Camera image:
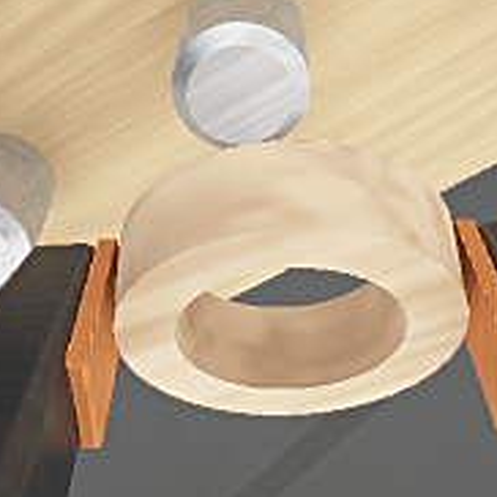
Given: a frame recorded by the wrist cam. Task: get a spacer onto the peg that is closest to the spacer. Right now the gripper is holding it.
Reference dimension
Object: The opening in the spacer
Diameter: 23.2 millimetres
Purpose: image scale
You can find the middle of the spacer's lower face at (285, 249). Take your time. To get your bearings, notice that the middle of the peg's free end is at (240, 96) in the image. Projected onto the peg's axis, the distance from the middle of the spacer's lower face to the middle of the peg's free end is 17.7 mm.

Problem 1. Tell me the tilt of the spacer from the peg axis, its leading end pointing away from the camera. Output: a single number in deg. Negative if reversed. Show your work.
Leading end at (285, 249)
10 mm back along its center line: (290, 330)
If it were straight, that would be at (286, 305)
The difference has a component of 28.9 px farther from the camera
At about 8.14 px/mm, that's 28.9 / 8.14 = 3.6 mm
Its rear end leans asin(3.6 / 10) = 21° that way, so its leading end points closer to the camera
So: -21

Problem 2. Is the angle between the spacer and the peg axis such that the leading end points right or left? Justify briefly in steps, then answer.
Leading end at (285, 249)
10 mm back along its center line: (290, 330)
If it were straight, that would be at (286, 305)
The difference has a component of 4.7 px right
At about 10.15 px/mm, that's 4.7 / 10.15 = 0.5 mm
Its rear end leans asin(0.5 / 10) = 3° that way, so its leading end points left
So: left

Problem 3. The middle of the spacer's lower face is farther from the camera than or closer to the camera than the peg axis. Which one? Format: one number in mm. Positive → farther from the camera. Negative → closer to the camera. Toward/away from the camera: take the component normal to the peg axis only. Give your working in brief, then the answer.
Leading end at (285, 249), peg at (240, 96)
Gap along the axis ≈ 17.7 mm
Pushed straight on, it lands at (283, 169)
Its miss has a component of 73.2 px farther from the camera
Scale that way ≈ 7.48 px/mm
Offset = 73.2 / 7.48 = 9.8 mm
So: 9.8

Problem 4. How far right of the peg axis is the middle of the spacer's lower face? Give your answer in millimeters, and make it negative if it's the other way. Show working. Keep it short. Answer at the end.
Leading end at (285, 249), peg at (240, 96)
Gap along the axis ≈ 17.7 mm
Pushed straight on, it lands at (283, 169)
Its miss has a component of 44.4 px right
Scale that way ≈ 8.33 px/mm
Offset = 44.4 / 8.33 = 5.3 mm
So: 5.3

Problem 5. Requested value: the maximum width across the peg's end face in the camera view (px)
108 px

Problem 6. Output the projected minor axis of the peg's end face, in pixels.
98 px

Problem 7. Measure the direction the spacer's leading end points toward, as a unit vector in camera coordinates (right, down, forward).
[-0.02, -0.77, 0.63]
